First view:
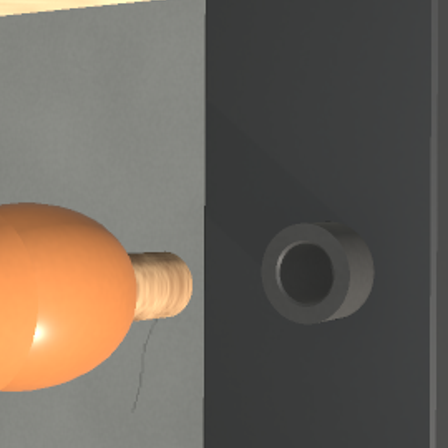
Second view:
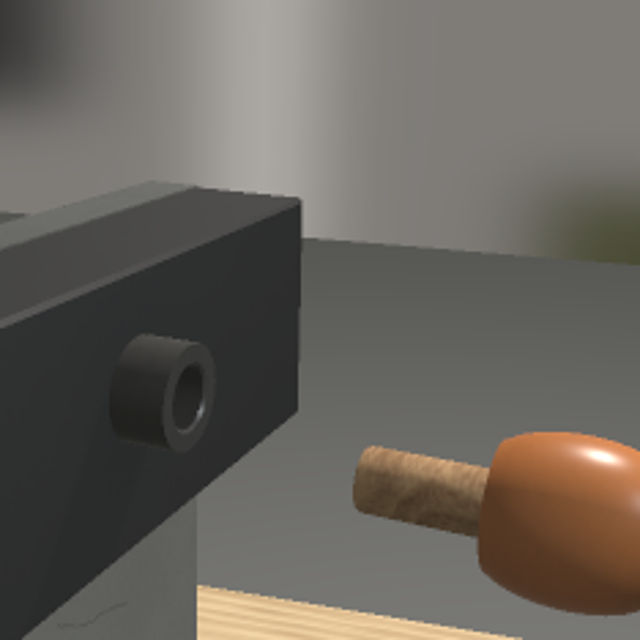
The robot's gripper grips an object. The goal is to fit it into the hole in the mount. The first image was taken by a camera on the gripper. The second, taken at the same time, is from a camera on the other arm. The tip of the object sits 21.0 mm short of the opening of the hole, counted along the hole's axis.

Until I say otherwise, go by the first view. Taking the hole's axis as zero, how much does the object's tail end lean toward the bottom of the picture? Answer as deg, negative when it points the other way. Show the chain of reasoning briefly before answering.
Leading end at (167, 284)
20 mm back along its center line: (43, 294)
If it were straight, that would be at (43, 299)
The difference has a component of 4.8 px toward the top of the picture
At about 10.59 px/mm, that's 4.8 / 10.59 = 0.5 mm
Its tail end leans asin(0.5 / 20) = 1° that way, so its leading end points toward the bottom of the picture
Final answer: -1
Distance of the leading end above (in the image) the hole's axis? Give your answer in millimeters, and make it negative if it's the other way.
0.8
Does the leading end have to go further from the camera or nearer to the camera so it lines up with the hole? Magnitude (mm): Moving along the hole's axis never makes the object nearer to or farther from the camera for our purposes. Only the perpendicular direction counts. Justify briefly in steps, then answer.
The first view: leading end at (167, 284), hole at (304, 273)
The second view: leading end at (364, 478), hole at (190, 397)
Let g be the gap along the axis, d the offset away from the first view's camera, and s the offset downward in the first view
s ≈ -0.8 mm
In the first view it looks 15.1 mm out along the axis: 0.48 g + 0.88 d + 0.01 s = 15.1
In the second view it looks 19.9 mm out along the axis: 0.9 g + 0.23 d + 0.38 s = 19.9
Solving: g = 21.0 mm, d = 5.7 mm
Final answer: nearer, 5.7 mm
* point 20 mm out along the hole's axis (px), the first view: (215, 285)
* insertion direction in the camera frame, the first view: [0.52, 0.00, 0.85]
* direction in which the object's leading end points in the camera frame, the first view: [0.52, 0.02, 0.85]
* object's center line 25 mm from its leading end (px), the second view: (601, 527)
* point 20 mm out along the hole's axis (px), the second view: (357, 427)
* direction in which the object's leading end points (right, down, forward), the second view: [-0.91, -0.12, 0.39]
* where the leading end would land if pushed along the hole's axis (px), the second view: (190, 445)
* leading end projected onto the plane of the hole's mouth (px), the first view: (264, 272)
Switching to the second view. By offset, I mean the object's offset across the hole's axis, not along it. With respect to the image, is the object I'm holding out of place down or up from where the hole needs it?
down
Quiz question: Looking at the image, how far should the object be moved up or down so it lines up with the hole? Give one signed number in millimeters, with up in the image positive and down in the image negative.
+5.2 mm
